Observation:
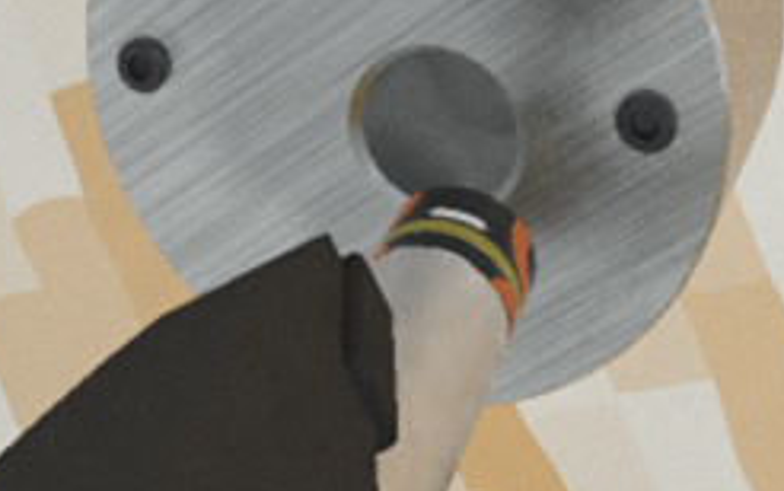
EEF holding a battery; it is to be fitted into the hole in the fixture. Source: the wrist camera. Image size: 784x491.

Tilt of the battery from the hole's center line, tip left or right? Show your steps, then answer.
Tip at (463, 251)
10 mm back along its center line: (434, 311)
If it were straight, that would be at (428, 300)
The difference has a component of 5.9 px right
At about 10.76 px/mm, that's 5.9 / 10.76 = 0.5 mm
Its back end leans asin(0.5 / 10) = 3° that way, so its tip points left
Answer: Left
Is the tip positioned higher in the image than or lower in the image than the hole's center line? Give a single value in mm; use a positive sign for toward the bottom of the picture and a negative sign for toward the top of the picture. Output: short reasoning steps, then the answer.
Tip at (463, 251), hole at (435, 134)
Gap along the axis ≈ 9.5 mm
Pushed straight in, it lands at (493, 210)
Its miss has a component of 65.8 px toward the bottom of the picture
Scale that way ≈ 9.47 px/mm
Offset = 65.8 / 9.47 = 6.9 mm
Answer: 6.9
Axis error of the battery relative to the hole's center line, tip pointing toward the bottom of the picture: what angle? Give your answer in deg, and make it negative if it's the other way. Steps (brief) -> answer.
Tip at (463, 251)
10 mm back along its center line: (434, 311)
If it were straight, that would be at (428, 300)
The difference has a component of 10.8 px toward the bottom of the picture
At about 10.36 px/mm, that's 10.8 / 10.36 = 1.0 mm
Its back end leans asin(1.0 / 10) = 6° that way, so its tip points toward the top of the picture
Answer: -6
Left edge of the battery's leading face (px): (391, 241)
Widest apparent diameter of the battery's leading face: 154 px
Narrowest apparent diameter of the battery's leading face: 125 px
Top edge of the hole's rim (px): (435, 56)
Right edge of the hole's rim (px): (514, 147)
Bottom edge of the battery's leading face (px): (464, 317)
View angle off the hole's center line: 30°
